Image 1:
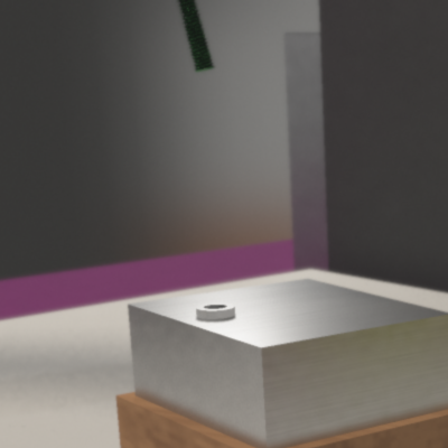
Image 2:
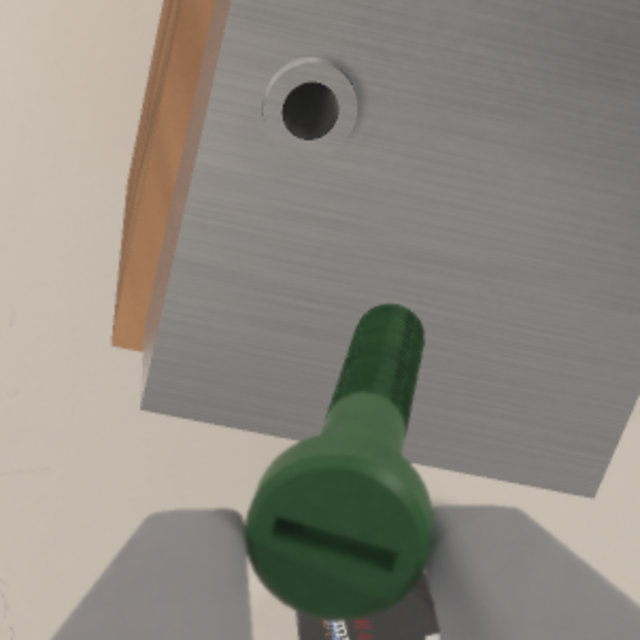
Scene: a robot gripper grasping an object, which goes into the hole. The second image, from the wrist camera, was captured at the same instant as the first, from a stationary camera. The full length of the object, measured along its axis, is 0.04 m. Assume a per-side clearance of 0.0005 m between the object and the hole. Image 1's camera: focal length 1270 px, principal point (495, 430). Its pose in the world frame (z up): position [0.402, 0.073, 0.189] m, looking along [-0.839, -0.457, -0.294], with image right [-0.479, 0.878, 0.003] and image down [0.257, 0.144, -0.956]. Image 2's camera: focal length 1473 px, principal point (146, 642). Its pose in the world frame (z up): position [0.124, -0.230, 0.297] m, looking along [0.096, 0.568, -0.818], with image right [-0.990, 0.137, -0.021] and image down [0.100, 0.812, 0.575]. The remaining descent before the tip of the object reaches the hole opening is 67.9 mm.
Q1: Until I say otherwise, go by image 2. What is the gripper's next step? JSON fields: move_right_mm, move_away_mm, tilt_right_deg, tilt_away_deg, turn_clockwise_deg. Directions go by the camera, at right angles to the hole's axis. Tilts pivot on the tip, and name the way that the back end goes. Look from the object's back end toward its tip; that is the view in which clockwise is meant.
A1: {"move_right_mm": -1.8, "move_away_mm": -0.4, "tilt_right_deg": 10, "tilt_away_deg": 8, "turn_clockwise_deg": 0}
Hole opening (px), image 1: (215, 306)
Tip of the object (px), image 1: (205, 69)
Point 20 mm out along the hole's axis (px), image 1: (211, 239)
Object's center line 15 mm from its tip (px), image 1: (190, 15)
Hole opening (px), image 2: (310, 111)
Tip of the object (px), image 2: (389, 336)
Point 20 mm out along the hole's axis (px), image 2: (323, 162)
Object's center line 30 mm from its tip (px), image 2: (351, 480)
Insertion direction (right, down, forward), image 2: [0.02, -0.58, 0.82]
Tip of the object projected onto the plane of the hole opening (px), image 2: (325, 109)
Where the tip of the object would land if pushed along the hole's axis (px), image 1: (219, 305)
